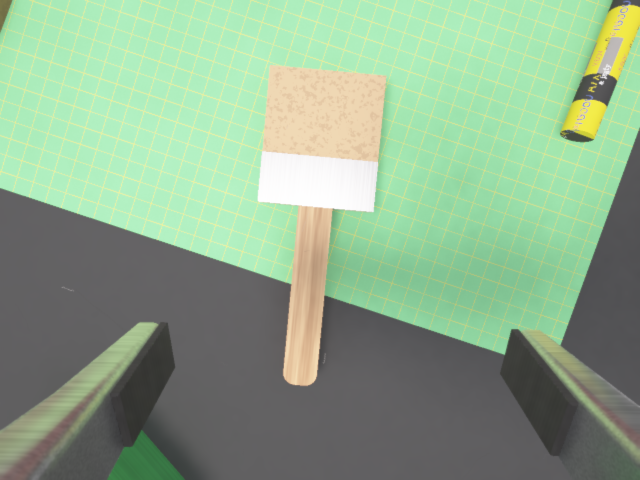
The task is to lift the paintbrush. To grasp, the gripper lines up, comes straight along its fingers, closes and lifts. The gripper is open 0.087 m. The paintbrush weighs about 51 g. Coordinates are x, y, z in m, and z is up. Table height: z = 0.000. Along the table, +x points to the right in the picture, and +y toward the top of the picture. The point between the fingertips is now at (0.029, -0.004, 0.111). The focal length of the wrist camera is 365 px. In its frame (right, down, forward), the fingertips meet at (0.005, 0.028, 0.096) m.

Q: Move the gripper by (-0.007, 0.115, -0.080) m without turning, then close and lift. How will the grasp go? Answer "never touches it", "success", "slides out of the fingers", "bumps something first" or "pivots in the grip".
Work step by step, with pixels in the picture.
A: Open fingertips: (224, 46) and (409, 49)
Their height above the table: 0.031 m
Way in: clear.
Between the pads: nothing. They close 0.017 m short of it.
Answer: never touches it

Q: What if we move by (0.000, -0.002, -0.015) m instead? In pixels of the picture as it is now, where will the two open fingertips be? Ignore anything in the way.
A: (192, 336) and (480, 342)

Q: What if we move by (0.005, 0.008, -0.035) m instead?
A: (225, 291) and (469, 296)
